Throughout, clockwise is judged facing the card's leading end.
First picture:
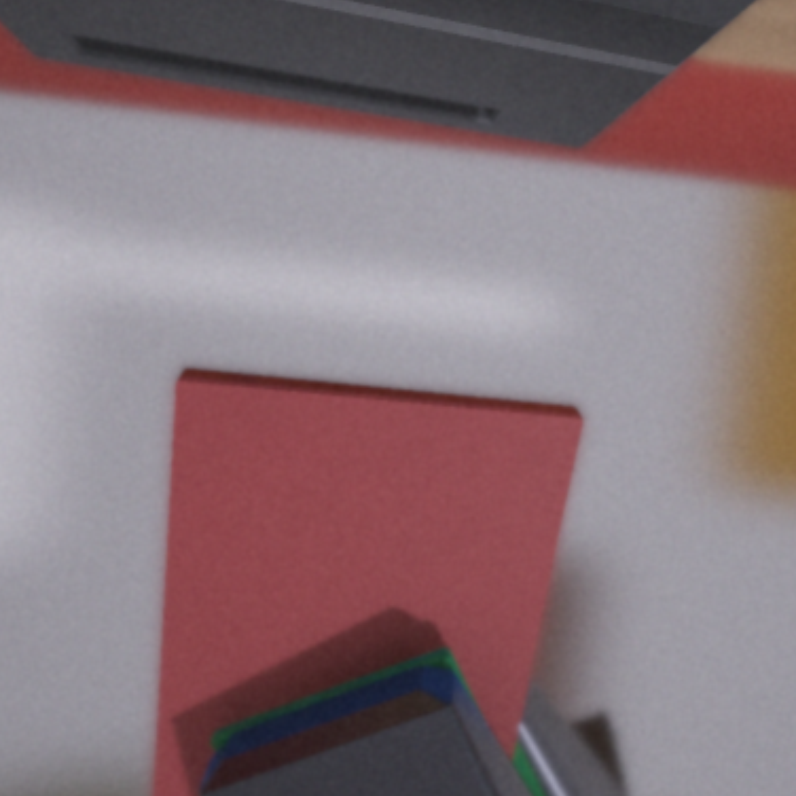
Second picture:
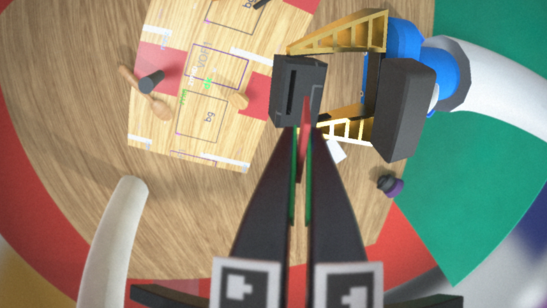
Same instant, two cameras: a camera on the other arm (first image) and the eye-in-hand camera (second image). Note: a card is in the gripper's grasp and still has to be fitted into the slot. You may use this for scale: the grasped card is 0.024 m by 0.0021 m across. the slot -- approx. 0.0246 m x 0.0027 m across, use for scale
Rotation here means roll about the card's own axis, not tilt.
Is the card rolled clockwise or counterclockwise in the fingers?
Counterclockwise
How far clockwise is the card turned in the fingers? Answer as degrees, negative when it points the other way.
-6
